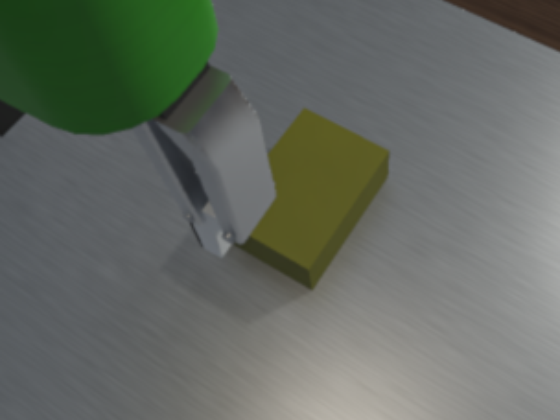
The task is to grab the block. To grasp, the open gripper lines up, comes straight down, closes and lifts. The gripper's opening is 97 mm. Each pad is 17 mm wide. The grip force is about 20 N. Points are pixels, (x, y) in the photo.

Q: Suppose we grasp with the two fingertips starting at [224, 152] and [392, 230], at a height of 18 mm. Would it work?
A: Yes
